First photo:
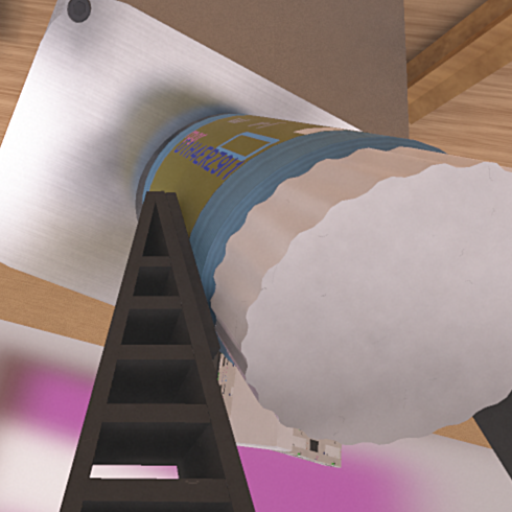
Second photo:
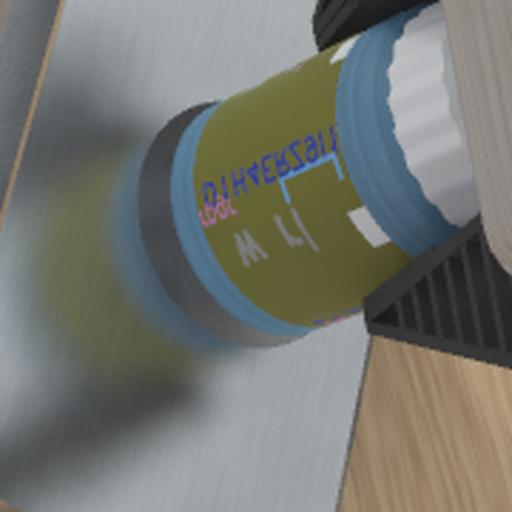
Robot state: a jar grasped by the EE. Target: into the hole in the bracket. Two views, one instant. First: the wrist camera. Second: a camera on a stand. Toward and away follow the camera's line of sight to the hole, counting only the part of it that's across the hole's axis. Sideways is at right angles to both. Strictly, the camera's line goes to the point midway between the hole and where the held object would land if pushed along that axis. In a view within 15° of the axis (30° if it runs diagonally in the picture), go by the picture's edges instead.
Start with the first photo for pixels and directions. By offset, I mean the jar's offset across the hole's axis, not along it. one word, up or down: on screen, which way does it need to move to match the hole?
down
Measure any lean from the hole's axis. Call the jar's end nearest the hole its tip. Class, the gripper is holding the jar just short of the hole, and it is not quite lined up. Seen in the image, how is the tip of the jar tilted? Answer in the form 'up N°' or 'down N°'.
down 5°
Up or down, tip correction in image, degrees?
Up 5°
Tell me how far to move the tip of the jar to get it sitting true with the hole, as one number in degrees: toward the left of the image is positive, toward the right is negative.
2°
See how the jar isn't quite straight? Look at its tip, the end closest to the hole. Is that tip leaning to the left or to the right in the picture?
Right
